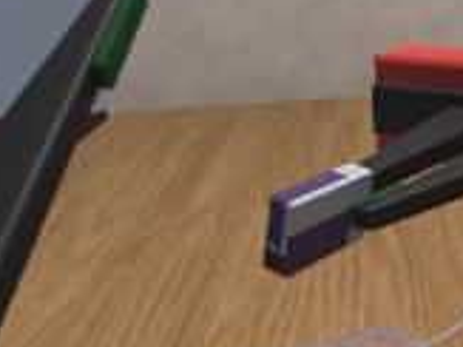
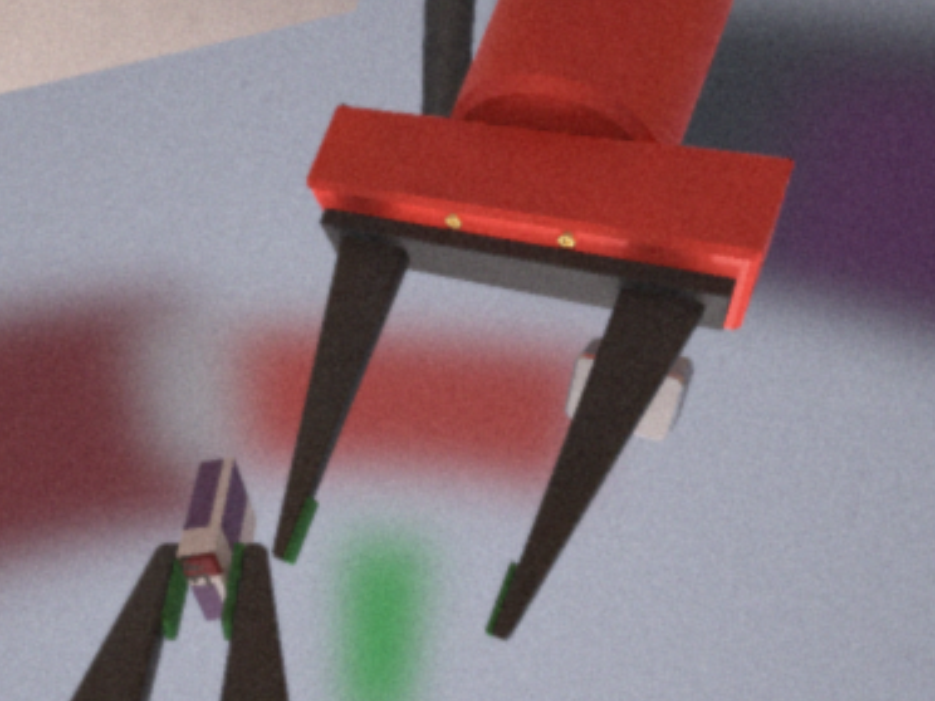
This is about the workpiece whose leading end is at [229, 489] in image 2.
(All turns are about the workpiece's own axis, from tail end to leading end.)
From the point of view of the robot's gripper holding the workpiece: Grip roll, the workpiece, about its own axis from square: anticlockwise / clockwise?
Anticlockwise
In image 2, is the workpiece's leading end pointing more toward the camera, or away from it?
Away
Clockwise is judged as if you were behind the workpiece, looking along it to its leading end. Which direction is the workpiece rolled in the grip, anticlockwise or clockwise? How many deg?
11 degrees anticlockwise
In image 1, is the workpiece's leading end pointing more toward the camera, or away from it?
Toward
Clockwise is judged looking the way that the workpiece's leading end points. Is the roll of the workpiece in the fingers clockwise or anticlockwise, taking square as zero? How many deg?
11 degrees anticlockwise
